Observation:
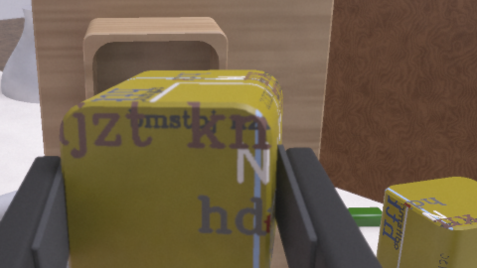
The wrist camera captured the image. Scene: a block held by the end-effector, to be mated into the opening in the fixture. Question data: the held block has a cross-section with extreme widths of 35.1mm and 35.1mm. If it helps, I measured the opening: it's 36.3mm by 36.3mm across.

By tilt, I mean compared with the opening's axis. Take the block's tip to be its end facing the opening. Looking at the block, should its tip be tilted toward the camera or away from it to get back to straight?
toward

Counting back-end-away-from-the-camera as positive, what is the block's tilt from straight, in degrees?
-9 degrees

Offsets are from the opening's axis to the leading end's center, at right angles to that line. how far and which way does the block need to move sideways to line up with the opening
9 mm left

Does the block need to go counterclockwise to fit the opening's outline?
No

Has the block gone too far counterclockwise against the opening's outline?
Yes

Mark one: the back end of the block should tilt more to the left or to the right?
right

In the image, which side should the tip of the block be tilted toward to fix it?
Left

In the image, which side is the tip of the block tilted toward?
Right
